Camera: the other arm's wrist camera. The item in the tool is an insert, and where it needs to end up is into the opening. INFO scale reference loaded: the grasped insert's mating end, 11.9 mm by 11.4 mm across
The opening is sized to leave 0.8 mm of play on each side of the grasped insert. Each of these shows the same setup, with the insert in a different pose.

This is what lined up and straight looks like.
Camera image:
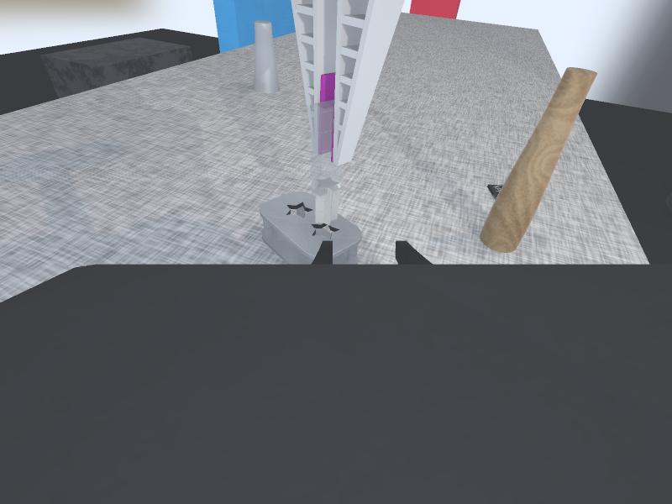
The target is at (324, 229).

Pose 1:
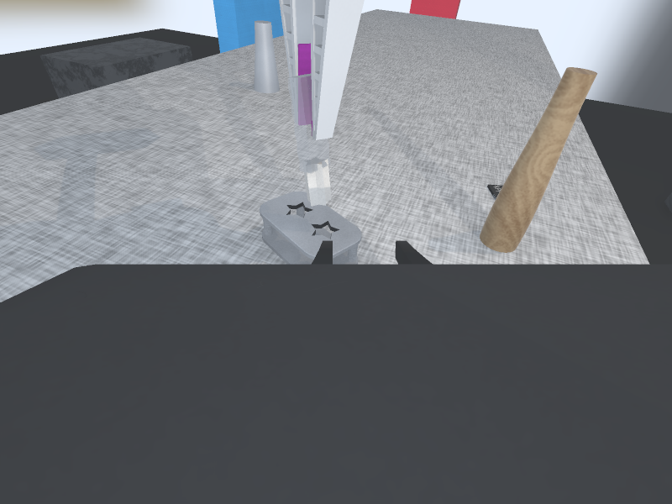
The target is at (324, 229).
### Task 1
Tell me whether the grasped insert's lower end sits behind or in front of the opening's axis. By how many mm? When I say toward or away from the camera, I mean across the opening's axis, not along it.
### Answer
3.6 mm behind

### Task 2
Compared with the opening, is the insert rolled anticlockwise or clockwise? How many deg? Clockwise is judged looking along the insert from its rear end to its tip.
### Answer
11° anticlockwise
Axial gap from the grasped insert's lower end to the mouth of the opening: 14.4 mm

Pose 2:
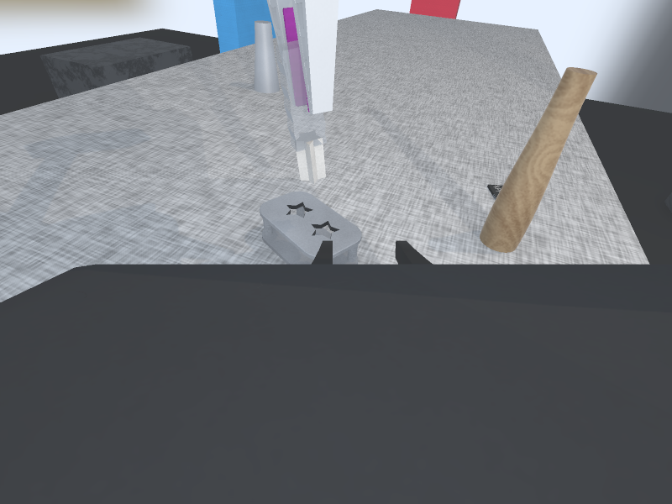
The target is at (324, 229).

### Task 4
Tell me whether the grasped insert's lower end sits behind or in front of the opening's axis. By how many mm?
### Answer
4.2 mm behind

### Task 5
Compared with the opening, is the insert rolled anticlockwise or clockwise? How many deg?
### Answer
15° clockwise
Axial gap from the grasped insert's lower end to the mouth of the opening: 27.8 mm

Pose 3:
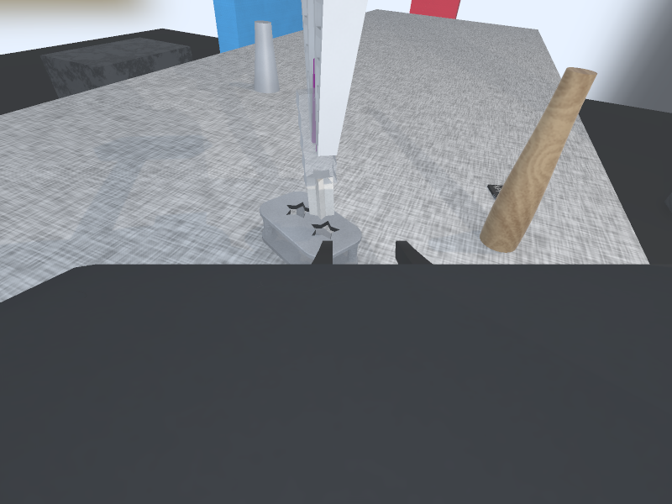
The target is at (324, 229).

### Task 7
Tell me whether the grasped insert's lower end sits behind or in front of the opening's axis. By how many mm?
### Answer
2.3 mm in front

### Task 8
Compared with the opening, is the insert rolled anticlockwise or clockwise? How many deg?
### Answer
28° clockwise
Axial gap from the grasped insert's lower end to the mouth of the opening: 12.2 mm

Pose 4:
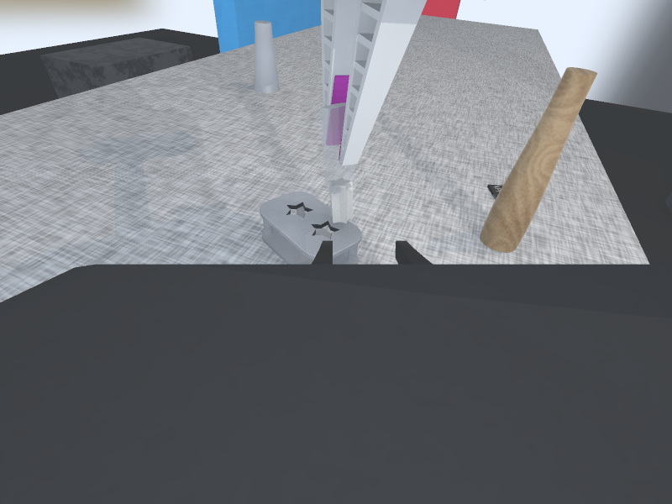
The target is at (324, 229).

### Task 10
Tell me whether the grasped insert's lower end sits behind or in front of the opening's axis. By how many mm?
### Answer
7.3 mm behind

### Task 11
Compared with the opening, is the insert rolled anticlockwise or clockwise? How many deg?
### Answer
3° anticlockwise
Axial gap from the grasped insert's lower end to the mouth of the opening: 2.4 mm

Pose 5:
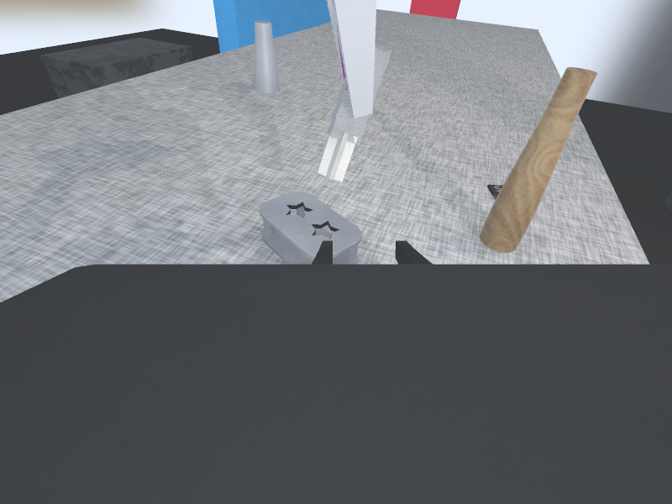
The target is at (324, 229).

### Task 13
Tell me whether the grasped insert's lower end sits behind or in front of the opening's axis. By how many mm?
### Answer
1.3 mm behind
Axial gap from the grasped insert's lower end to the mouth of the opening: 29.7 mm

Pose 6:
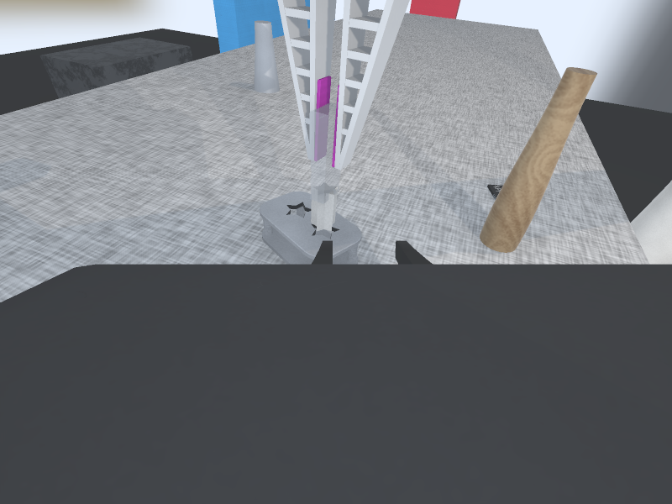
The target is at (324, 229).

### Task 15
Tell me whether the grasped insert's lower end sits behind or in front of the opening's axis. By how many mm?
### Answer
4.7 mm in front

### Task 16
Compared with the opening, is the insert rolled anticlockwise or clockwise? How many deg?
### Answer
19° anticlockwise
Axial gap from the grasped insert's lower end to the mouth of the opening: 6.3 mm

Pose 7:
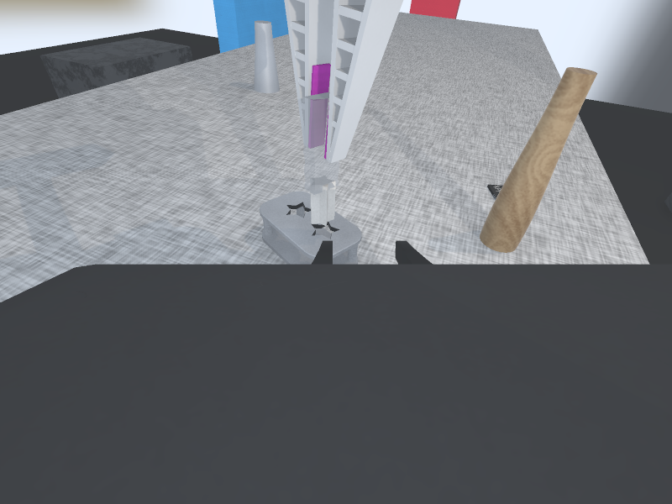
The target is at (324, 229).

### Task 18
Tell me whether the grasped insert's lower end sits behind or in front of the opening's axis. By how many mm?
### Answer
5.6 mm in front

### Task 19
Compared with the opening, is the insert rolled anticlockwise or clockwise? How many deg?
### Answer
0°
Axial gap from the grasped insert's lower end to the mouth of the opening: 10.2 mm
